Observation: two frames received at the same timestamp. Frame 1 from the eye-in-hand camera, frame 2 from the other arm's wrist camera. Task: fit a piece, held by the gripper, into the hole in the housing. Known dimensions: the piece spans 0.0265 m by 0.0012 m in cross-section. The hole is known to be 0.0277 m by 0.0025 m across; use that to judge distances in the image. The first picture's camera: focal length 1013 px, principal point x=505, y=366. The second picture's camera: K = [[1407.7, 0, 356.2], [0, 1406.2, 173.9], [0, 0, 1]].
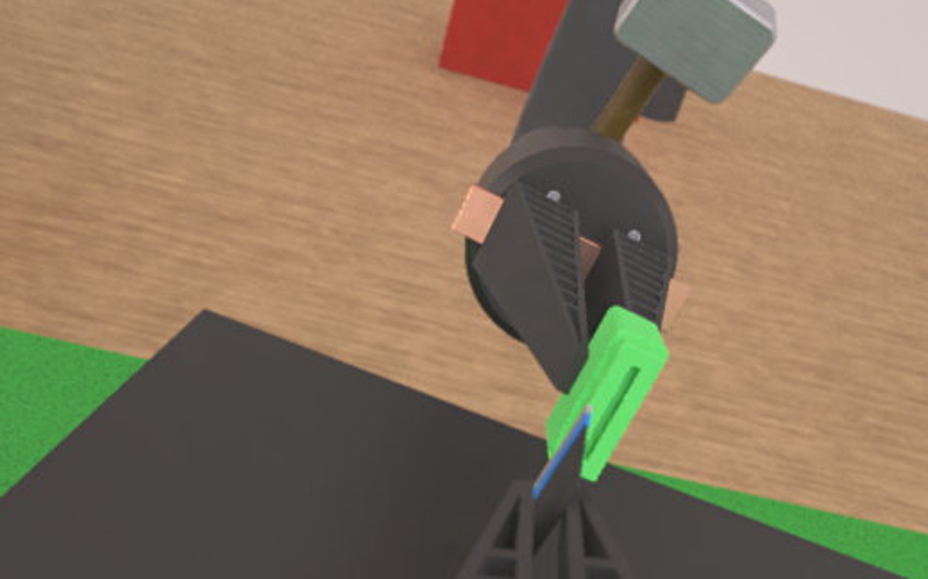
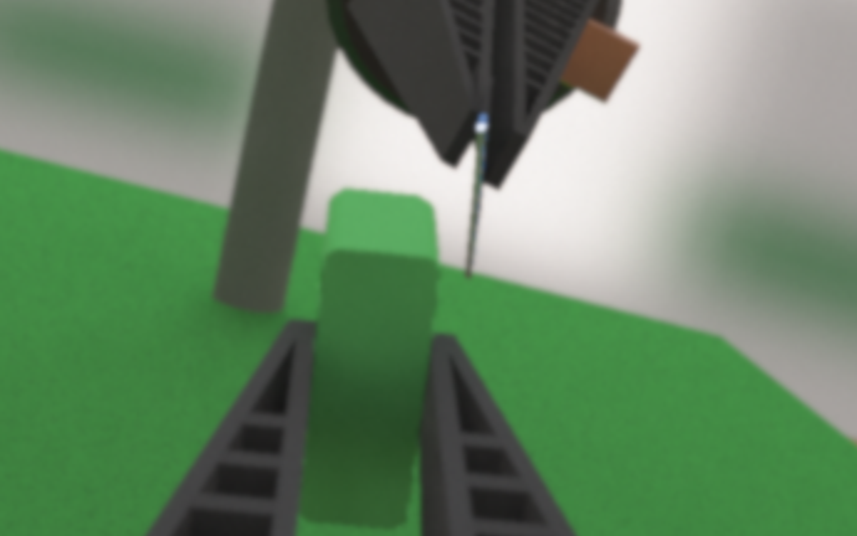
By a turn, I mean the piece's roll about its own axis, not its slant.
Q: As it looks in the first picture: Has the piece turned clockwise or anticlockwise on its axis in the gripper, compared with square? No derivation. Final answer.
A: clockwise

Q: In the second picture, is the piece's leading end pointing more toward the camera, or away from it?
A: toward

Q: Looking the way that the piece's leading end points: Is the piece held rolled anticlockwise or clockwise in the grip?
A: clockwise
